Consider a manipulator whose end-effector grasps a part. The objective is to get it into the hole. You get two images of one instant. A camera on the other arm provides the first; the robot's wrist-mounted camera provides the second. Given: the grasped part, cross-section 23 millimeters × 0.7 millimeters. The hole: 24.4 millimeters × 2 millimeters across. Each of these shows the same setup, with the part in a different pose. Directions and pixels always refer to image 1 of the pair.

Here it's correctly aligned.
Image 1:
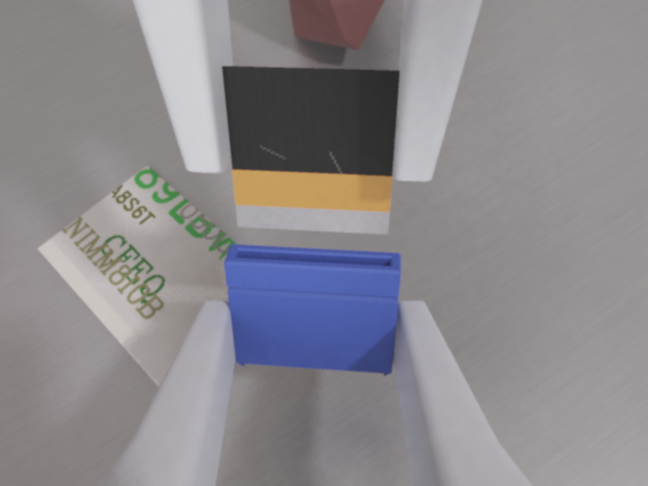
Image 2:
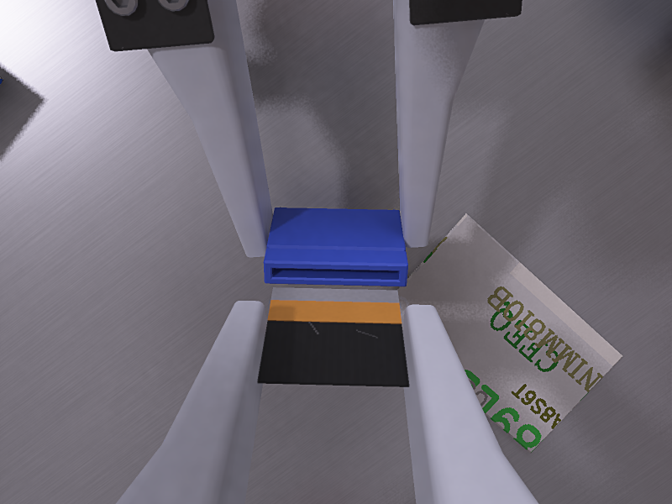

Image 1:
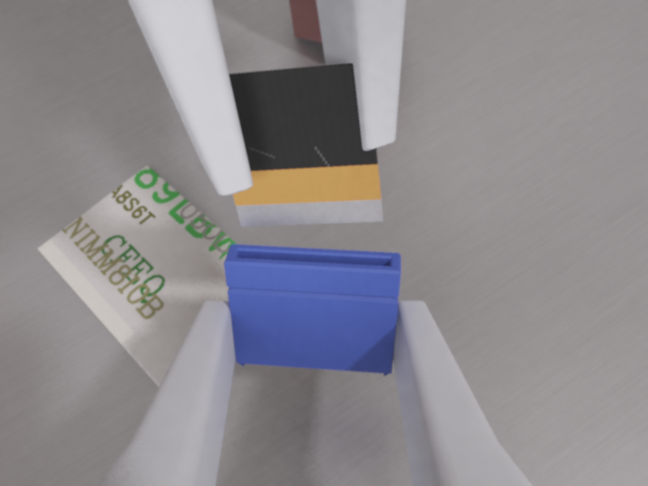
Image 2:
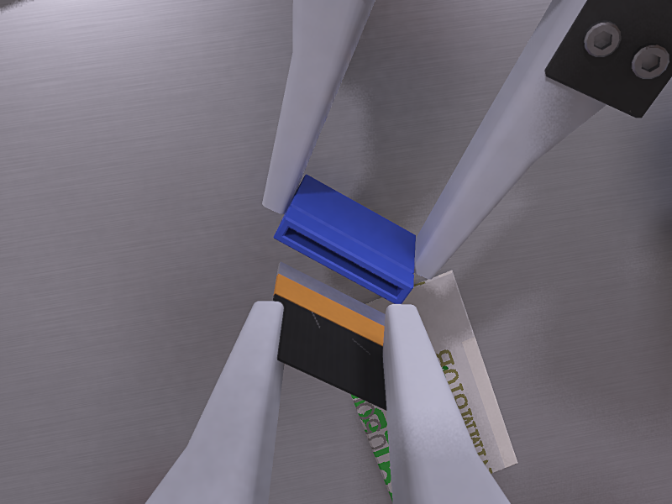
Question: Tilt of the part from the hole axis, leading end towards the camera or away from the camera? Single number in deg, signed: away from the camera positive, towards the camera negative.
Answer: -1
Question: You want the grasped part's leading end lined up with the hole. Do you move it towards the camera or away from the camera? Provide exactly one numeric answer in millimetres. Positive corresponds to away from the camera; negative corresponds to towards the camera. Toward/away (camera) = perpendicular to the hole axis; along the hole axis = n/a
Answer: -3.9
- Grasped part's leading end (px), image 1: (310, 222)

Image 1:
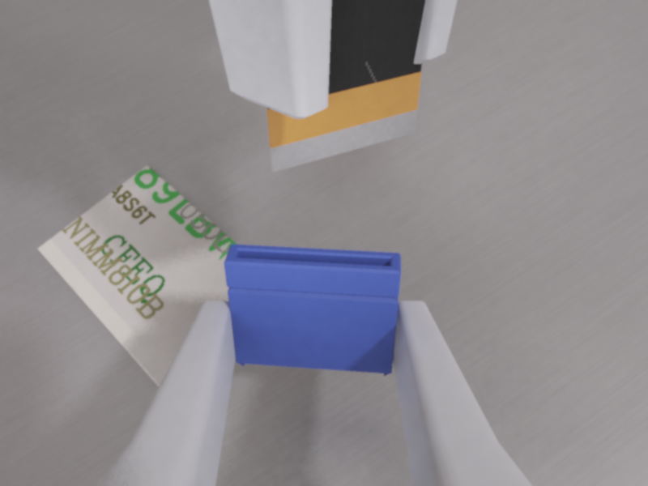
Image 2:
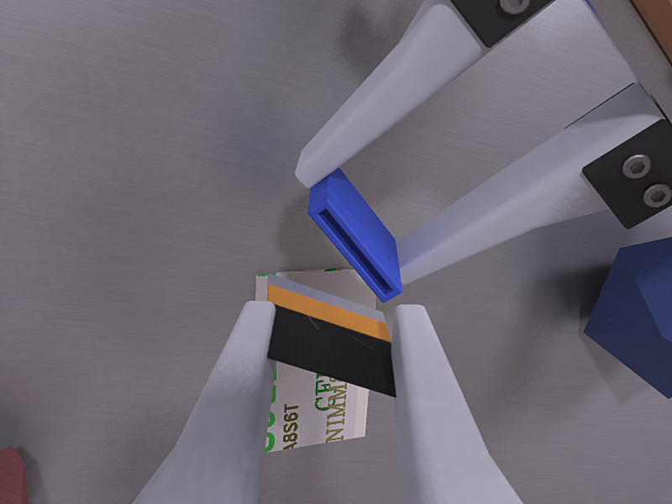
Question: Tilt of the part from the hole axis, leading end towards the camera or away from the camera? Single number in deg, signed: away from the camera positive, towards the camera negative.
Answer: 7
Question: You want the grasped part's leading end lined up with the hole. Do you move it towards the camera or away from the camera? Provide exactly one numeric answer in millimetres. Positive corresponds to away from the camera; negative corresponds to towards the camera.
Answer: -3.5
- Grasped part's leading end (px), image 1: (345, 150)

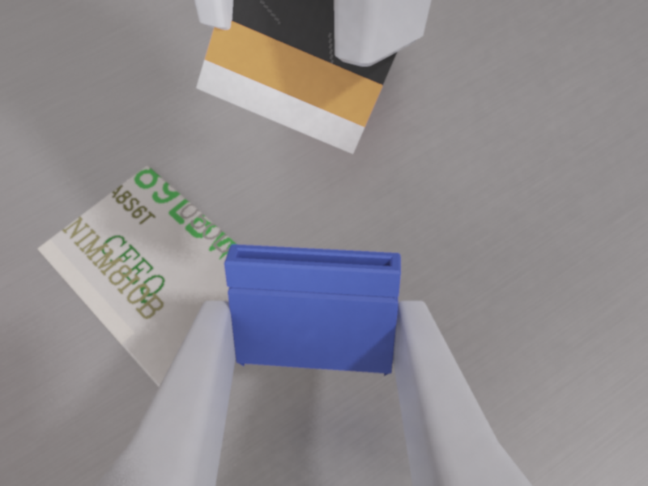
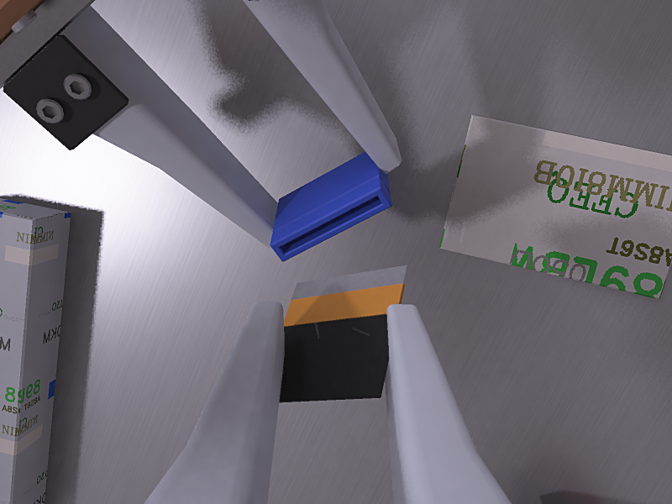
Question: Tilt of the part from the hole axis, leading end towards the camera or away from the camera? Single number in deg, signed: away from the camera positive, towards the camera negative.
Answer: -7
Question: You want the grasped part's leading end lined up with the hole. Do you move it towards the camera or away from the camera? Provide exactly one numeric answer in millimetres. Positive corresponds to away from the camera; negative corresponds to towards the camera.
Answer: -0.7
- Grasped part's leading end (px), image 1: (275, 120)

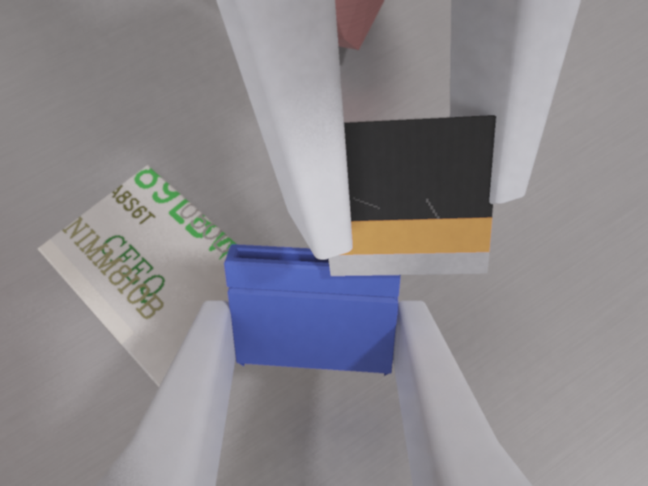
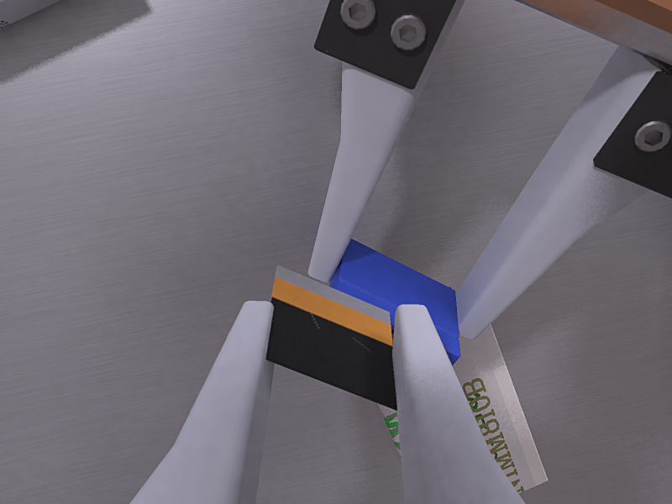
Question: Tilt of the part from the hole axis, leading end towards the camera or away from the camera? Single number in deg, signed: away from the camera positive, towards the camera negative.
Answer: 2
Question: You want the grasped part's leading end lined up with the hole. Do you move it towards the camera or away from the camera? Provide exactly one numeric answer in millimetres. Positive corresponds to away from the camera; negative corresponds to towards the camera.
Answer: 4.6
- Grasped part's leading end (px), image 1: (407, 273)
